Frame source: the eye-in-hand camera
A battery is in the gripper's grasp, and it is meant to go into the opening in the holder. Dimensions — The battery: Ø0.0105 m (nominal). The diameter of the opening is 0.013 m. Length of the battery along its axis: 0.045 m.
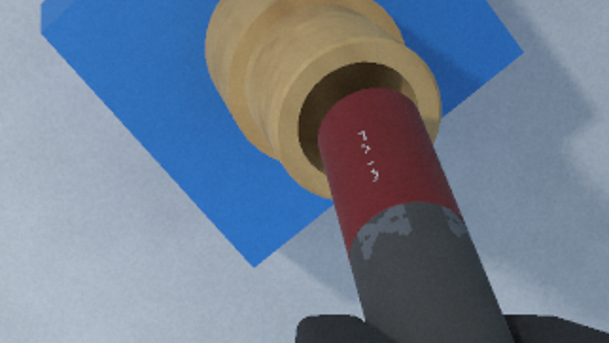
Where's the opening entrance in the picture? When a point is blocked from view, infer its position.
[358, 122]
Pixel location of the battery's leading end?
[368, 131]
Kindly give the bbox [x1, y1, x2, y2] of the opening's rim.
[297, 62, 418, 180]
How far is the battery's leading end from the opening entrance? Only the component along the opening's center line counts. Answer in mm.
5.3 mm
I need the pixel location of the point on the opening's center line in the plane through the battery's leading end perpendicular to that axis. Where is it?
[371, 136]
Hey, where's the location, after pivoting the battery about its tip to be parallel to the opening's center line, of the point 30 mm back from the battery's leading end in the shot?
[466, 234]
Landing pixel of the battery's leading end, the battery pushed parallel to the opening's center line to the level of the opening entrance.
[356, 118]
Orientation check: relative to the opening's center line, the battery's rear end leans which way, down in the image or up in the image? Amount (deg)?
down, 15°
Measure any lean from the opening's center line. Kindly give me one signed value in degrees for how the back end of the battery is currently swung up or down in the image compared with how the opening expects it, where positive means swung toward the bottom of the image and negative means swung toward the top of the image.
+15°
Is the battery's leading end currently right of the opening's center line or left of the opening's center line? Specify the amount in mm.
left, 0.3 mm
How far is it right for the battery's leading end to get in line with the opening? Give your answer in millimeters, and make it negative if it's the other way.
+0.3
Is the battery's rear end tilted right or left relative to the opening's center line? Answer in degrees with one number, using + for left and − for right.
+3
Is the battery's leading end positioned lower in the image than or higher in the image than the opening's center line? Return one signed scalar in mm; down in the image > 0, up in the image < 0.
-0.5
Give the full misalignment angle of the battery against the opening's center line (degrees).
15°
